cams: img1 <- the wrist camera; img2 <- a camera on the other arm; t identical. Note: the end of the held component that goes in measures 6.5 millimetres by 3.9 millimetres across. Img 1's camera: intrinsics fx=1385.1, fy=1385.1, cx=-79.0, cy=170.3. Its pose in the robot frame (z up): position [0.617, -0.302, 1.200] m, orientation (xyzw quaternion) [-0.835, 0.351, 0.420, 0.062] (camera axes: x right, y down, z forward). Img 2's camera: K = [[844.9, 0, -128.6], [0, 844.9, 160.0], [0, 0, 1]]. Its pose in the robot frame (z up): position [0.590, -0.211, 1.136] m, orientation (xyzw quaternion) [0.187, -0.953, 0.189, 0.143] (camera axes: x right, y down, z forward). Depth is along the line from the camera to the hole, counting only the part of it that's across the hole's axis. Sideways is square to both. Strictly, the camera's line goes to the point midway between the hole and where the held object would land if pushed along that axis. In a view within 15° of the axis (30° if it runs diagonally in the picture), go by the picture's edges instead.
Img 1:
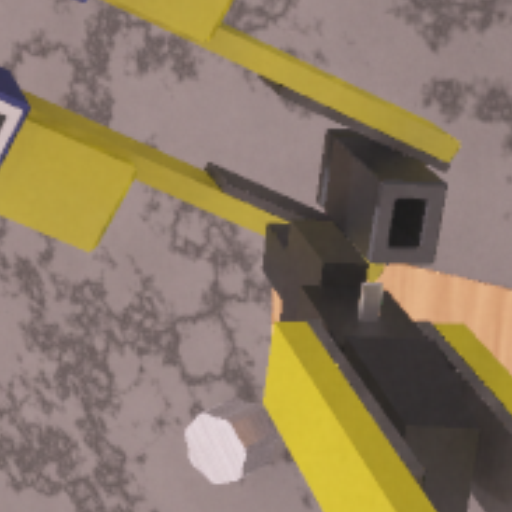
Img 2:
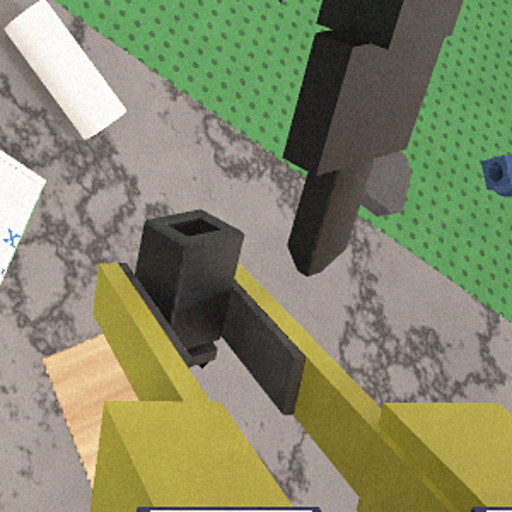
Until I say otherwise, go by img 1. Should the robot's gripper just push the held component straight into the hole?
No. Tilt the held component's back end 5° right and 5° down in the image, pivoting on its tip. Move the held component 18 mm right and 1 mm up in the image. Then guide it straight in.
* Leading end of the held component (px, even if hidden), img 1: (273, 238)
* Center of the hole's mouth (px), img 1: (408, 224)
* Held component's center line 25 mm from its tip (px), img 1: (319, 305)
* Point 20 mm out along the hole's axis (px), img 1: (472, 288)
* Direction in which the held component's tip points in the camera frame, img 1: [0.04, -0.25, 0.97]
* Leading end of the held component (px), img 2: (309, 271)
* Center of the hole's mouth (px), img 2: (194, 225)
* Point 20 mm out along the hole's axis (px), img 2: (221, 97)
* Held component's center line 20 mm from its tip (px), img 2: (350, 134)
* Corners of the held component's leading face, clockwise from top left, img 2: (296, 270), (311, 265), (321, 271), (307, 277)
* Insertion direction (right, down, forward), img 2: [-0.04, 0.93, 0.38]
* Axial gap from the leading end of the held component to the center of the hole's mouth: 2 mm
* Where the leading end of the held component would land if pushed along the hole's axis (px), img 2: (306, 282)
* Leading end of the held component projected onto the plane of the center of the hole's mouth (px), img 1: (269, 233)
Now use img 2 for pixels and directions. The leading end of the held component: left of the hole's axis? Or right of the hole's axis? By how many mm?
15 mm right
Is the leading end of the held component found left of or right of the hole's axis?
Right
